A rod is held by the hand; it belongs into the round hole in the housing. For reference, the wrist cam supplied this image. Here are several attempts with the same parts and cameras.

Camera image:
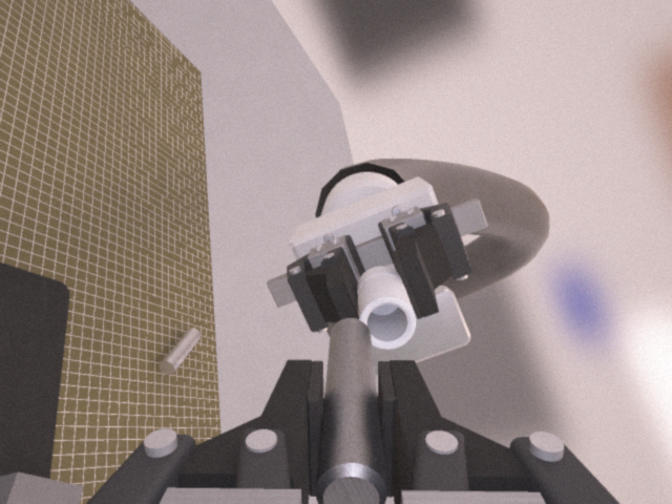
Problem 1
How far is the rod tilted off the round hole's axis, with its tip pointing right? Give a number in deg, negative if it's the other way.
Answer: 0

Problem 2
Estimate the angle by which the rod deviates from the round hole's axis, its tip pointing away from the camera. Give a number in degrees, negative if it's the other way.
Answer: 0

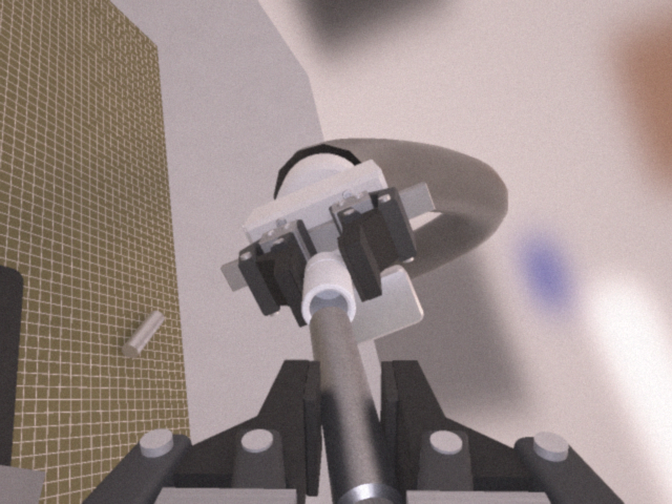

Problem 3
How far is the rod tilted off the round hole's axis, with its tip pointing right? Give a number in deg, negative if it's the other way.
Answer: -5

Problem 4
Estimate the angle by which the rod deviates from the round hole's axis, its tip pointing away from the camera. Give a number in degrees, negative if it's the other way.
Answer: -5

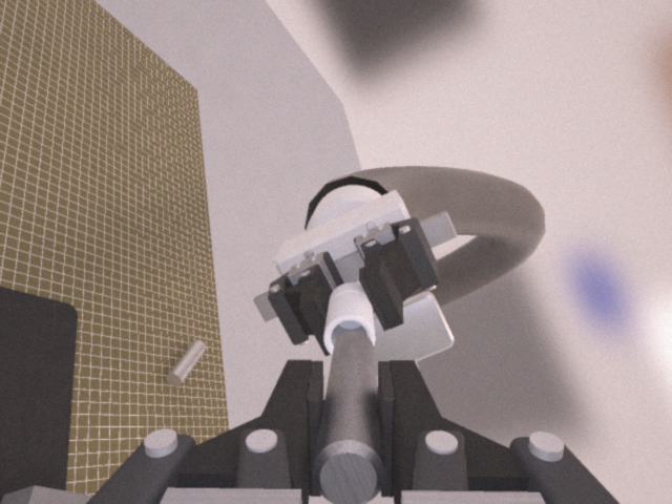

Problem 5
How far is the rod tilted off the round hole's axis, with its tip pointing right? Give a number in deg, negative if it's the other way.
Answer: 1

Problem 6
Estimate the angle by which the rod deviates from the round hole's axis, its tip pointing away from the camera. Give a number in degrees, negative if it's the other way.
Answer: 7
